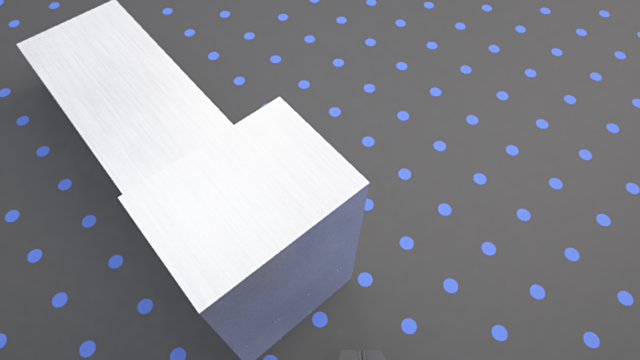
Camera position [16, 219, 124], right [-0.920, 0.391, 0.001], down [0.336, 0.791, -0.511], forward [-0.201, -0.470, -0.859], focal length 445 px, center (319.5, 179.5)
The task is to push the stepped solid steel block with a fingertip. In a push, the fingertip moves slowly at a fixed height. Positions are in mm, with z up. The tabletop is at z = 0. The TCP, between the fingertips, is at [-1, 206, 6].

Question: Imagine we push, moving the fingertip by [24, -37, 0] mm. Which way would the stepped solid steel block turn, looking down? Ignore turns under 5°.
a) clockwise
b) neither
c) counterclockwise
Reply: a

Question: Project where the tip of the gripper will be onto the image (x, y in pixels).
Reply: [225, 264]
